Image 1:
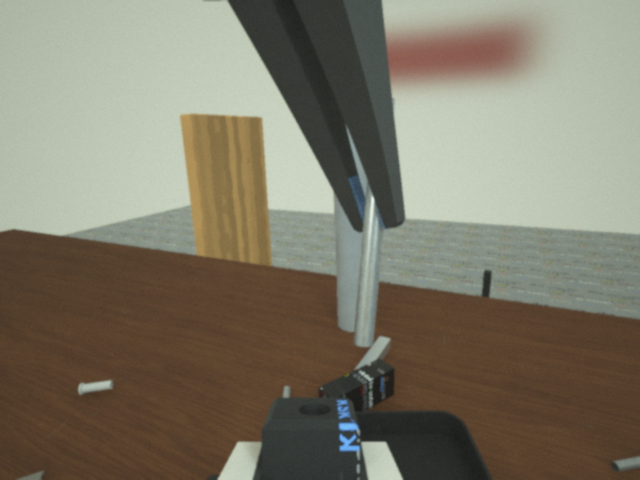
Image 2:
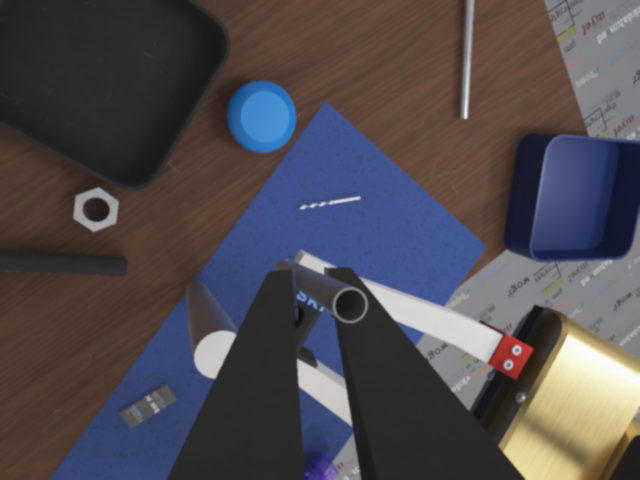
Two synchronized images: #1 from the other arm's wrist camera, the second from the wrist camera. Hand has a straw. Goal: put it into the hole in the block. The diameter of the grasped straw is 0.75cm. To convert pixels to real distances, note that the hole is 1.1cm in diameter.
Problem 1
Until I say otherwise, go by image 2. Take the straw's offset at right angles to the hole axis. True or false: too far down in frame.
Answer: False
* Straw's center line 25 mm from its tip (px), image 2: (296, 274)
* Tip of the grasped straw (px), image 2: (285, 268)
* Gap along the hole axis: 19.1 mm
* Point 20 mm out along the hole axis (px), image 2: (292, 326)
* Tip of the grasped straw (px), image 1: (363, 343)

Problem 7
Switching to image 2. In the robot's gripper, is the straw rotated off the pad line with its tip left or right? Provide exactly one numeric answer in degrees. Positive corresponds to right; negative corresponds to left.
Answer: -9
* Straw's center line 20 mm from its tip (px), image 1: (367, 291)
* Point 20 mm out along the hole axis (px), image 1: (314, 348)

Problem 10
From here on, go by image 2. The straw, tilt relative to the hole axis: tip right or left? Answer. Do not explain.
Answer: Left

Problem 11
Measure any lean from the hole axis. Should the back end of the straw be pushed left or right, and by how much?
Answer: Left, 9°
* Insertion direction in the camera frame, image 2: [-0.07, -0.04, 1.00]
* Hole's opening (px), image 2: (291, 316)
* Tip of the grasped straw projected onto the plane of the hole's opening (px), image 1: (363, 396)
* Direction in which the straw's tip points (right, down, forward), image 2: [-0.22, -0.03, 0.98]
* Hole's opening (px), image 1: (314, 409)

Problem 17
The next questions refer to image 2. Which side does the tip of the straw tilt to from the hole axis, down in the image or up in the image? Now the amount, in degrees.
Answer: 0°

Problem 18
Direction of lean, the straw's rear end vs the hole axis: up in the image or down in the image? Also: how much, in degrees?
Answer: 0°
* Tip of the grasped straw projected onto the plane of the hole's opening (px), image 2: (285, 264)
